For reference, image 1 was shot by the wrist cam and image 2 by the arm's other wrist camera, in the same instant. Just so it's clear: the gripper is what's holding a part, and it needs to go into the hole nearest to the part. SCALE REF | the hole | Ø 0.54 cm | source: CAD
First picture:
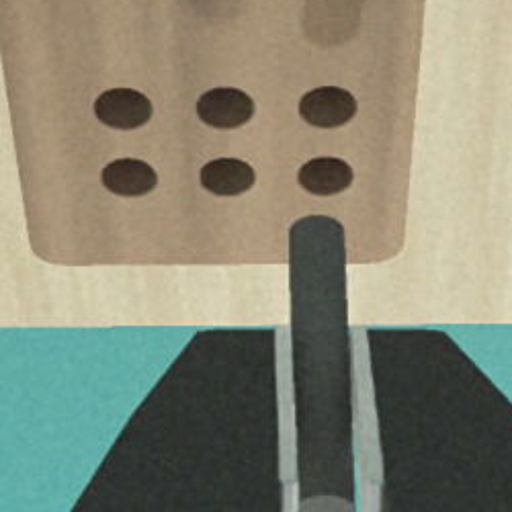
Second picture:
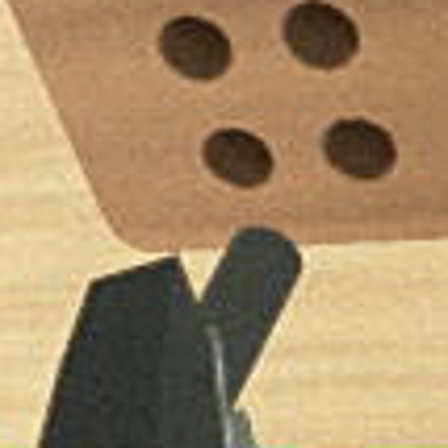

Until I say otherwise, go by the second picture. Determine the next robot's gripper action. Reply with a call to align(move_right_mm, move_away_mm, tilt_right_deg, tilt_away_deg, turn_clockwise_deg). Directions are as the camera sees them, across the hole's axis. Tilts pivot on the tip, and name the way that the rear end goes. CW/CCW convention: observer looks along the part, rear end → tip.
align(2.3, -0.2, 0, 0, 0)
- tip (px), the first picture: [316, 233]
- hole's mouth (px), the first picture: [327, 107]
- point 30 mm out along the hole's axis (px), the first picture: [336, 370]
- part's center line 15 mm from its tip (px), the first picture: [320, 369]
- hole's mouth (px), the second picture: [359, 150]
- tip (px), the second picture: [266, 256]
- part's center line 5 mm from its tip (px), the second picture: [240, 305]
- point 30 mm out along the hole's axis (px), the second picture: [211, 447]
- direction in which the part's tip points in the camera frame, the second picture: [0.35, -0.64, 0.68]
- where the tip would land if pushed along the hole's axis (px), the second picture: [328, 137]
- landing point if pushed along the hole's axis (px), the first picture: [313, 122]
